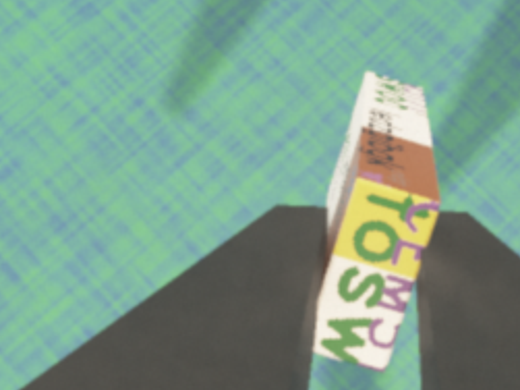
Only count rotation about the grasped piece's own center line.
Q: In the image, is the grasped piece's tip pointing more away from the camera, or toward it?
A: away
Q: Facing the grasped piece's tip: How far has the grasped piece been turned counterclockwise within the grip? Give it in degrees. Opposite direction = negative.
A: +15
